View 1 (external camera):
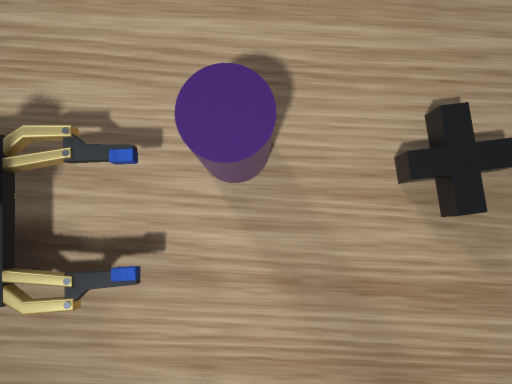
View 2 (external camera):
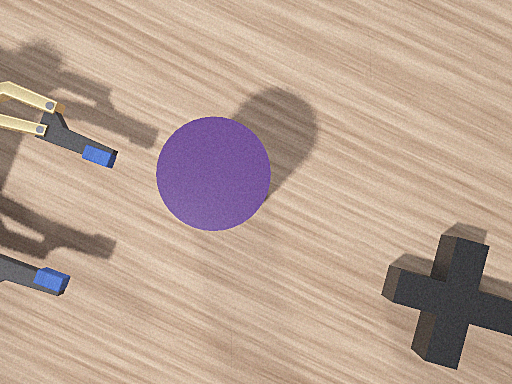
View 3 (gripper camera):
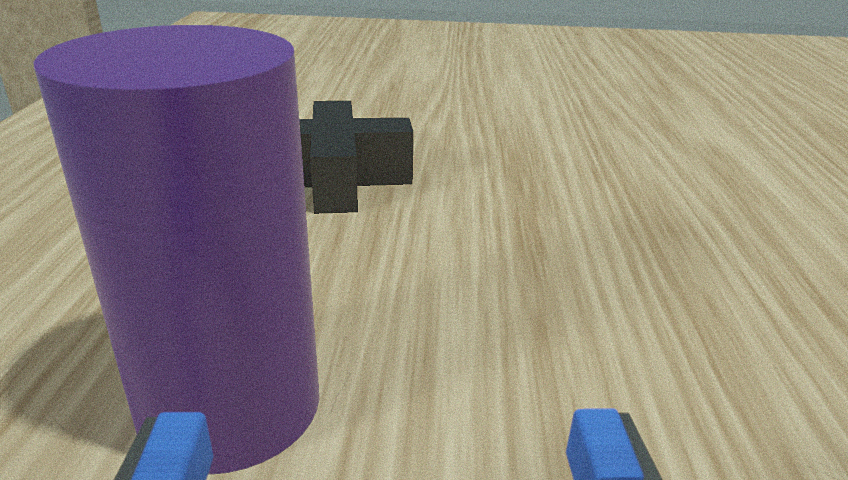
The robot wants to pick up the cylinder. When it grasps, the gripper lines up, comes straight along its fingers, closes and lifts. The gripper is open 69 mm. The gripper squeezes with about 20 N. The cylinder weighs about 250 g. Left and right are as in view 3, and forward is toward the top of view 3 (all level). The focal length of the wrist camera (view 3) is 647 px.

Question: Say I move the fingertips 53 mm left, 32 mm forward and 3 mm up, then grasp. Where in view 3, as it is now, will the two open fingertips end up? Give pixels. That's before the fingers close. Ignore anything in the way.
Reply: (17, 311) and (320, 311)

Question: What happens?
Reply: The fingers miss it, and close on air.
